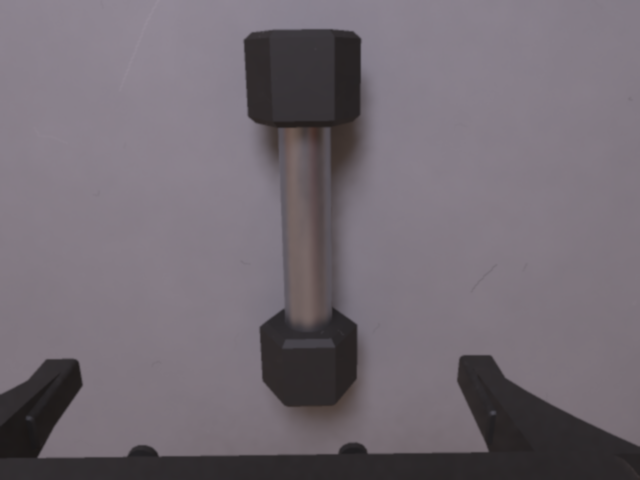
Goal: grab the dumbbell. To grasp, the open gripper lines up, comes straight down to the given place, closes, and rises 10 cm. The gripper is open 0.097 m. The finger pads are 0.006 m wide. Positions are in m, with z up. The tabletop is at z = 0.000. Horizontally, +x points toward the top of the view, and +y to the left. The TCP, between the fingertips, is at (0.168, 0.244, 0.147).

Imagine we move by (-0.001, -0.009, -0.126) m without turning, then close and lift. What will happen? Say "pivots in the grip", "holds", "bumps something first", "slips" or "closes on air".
holds
